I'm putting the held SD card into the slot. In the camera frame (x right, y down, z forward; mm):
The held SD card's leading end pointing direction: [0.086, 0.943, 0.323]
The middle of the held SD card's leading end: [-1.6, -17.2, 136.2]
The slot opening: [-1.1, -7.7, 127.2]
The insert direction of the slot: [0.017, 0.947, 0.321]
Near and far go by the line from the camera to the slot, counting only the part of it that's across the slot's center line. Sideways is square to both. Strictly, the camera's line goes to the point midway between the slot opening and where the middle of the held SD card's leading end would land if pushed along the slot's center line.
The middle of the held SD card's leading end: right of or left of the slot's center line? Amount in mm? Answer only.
0.2 mm left
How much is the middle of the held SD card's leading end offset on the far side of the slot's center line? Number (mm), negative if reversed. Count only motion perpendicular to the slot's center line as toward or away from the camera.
+11.6
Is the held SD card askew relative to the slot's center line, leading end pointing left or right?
right
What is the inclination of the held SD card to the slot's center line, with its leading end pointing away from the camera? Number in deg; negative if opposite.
+0.1
